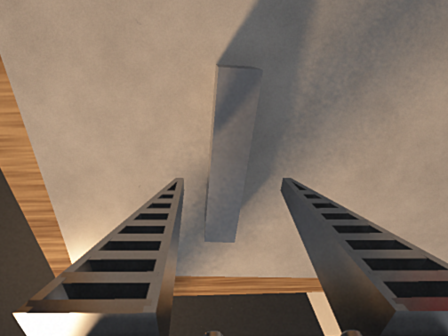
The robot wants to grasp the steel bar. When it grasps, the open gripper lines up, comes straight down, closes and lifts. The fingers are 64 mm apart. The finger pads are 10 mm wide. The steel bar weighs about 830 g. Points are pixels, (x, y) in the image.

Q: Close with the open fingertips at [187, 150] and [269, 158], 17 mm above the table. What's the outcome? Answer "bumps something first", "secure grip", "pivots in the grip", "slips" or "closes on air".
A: secure grip
